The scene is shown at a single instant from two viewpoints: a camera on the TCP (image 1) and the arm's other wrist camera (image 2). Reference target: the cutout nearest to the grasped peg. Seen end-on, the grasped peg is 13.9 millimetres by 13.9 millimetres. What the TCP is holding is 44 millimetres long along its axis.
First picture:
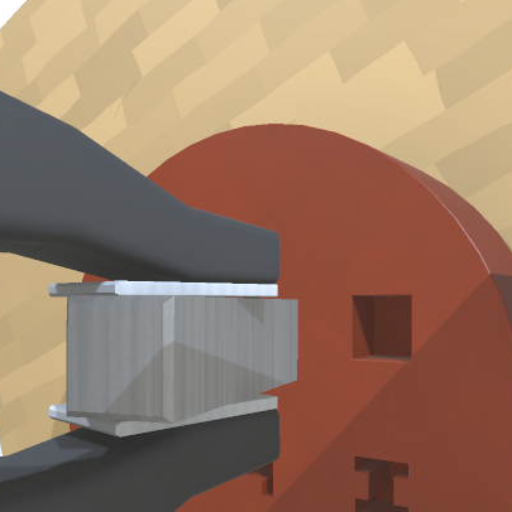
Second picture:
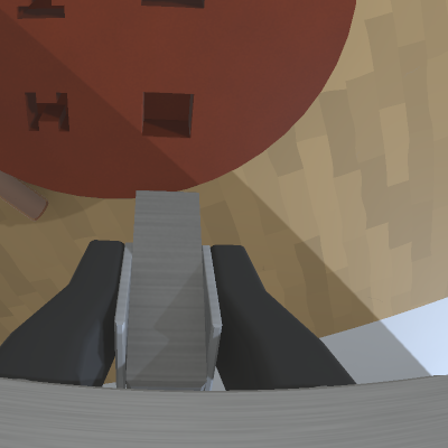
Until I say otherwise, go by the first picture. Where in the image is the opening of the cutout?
(380,328)
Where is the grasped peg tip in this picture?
(261,338)
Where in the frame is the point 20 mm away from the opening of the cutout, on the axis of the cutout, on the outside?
(341,331)
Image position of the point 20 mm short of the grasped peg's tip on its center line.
(211,345)
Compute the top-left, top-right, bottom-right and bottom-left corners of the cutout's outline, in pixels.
(351,295), (411,295), (411,362), (351,359)
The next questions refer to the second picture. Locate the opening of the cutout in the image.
(167,115)
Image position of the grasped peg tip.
(166,208)
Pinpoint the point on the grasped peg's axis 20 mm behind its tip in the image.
(165,283)
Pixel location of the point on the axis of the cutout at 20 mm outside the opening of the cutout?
(166,146)
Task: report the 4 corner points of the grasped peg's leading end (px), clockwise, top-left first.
(140,190), (194,192), (190,224), (140,222)
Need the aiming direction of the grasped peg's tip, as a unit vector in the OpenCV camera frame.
[0.01, -0.76, 0.66]
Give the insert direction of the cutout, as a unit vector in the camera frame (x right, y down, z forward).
[0.01, -0.58, 0.82]
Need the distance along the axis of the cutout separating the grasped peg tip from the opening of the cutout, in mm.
49
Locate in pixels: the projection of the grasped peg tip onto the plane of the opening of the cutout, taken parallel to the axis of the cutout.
(167,114)
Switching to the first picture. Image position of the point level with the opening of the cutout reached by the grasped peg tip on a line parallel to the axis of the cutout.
(379,328)
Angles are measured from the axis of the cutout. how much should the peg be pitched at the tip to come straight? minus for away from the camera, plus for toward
+14°
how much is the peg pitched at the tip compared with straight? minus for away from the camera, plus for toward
-14°
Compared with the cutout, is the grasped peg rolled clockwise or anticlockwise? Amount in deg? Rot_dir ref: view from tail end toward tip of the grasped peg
0°
